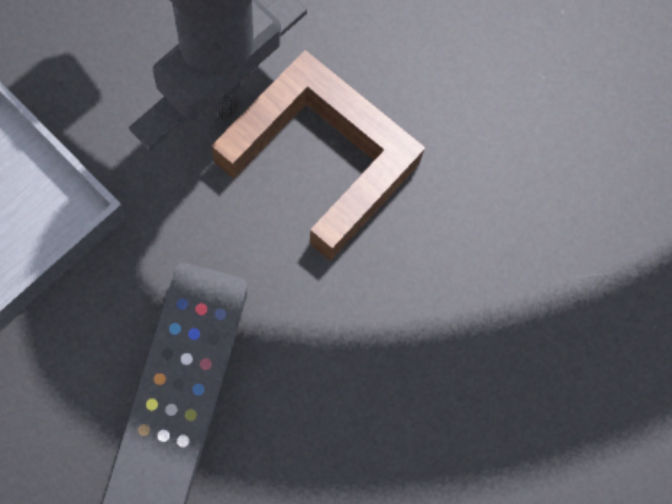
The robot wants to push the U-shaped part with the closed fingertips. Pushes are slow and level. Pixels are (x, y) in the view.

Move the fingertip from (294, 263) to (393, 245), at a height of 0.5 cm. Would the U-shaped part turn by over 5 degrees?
Yes
